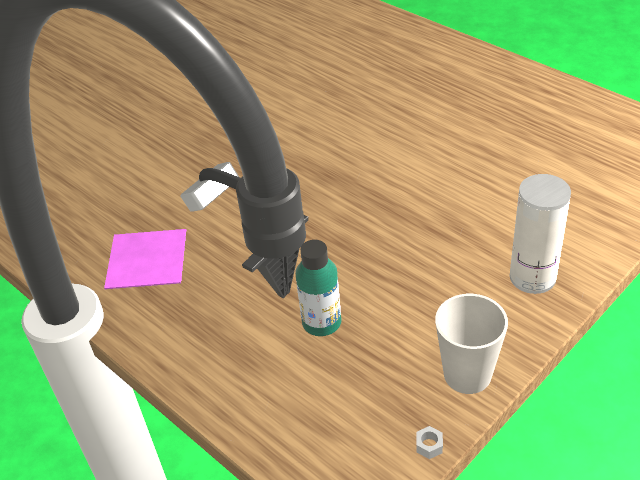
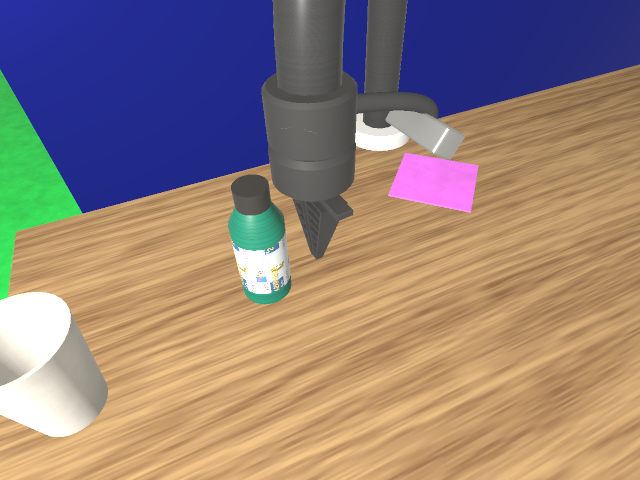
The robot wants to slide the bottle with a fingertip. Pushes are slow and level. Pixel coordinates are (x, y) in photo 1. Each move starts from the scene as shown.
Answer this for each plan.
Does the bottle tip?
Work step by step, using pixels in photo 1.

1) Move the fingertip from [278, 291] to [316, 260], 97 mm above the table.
Center of mass: [318, 291]
The push is 97 mm up, and the edge of the base is 22 mm past the center of mass.
Tipping takes table friction over about 0.2, and most tables have more.
Answer: Yes

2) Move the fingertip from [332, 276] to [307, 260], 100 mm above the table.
Center of mass: [318, 291]
The push is 100 mm up, and the edge of the base is 22 mm past the center of mass.
Tipping takes table friction over about 0.2, and most tables have more.
Answer: Yes
